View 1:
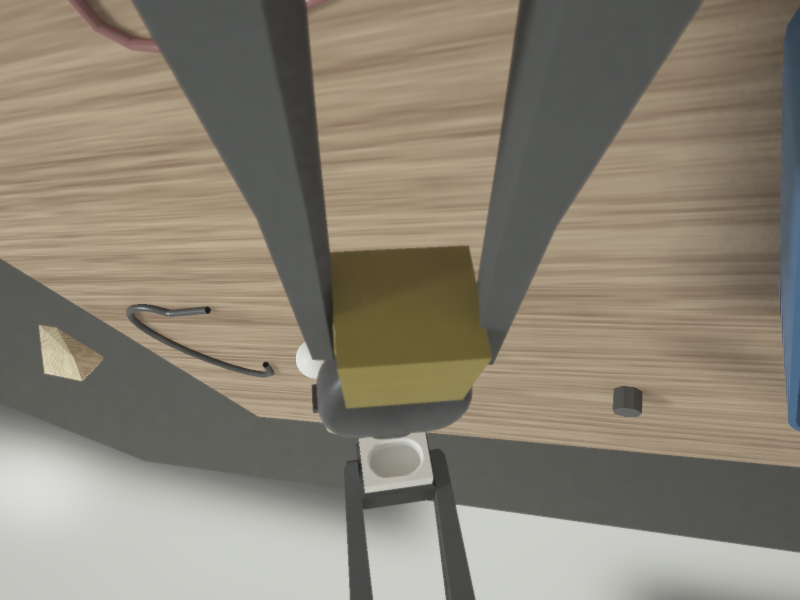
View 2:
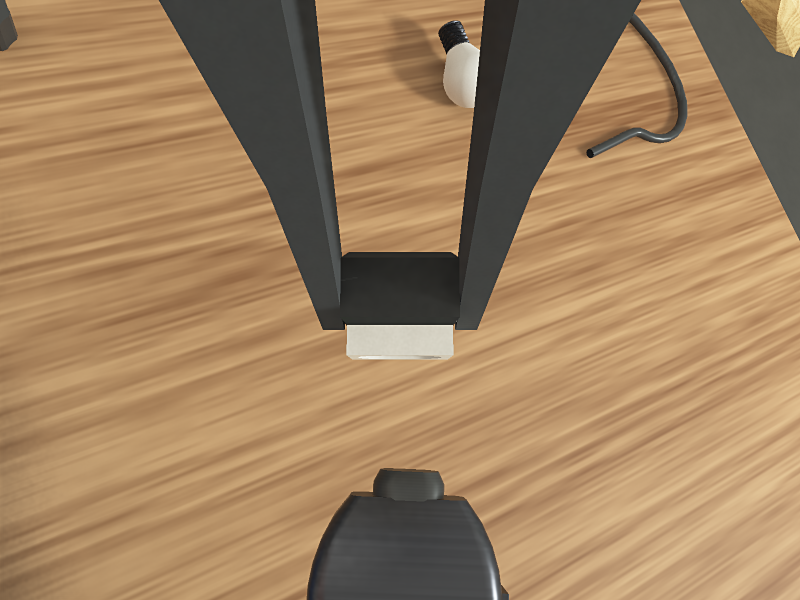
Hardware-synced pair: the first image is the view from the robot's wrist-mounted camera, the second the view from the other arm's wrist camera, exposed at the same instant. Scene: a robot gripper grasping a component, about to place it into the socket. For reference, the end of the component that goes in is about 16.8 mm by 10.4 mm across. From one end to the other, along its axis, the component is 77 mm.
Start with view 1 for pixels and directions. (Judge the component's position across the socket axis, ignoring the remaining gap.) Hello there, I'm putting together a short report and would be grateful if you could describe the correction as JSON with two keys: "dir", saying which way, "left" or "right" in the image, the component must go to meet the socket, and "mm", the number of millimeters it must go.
{"dir": "right", "mm": 2.5}

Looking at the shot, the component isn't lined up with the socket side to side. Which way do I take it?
Right

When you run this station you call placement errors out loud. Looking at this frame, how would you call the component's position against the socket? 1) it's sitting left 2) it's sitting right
1

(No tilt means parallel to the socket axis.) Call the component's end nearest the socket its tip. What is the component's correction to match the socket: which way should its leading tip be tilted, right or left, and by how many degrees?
Right, 3 degrees

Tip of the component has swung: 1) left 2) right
1

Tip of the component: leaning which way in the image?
Left

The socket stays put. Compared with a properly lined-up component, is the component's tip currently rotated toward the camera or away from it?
The tip is rotated 2° away from the camera.

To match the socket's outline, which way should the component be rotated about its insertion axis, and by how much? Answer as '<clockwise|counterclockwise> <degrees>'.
counterclockwise 2

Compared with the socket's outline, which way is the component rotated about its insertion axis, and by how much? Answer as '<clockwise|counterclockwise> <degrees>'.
clockwise 2

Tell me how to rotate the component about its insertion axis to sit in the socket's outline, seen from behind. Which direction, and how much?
Counterclockwise, 2 degrees

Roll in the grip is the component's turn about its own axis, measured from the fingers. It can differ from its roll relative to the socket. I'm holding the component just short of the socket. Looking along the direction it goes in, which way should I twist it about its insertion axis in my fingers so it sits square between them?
Clockwise

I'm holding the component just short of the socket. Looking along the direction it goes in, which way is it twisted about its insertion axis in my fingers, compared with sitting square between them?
Counterclockwise

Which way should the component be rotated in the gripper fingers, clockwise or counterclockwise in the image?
Clockwise

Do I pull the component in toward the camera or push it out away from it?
Pull it in toward the camera, 1.2 mm.
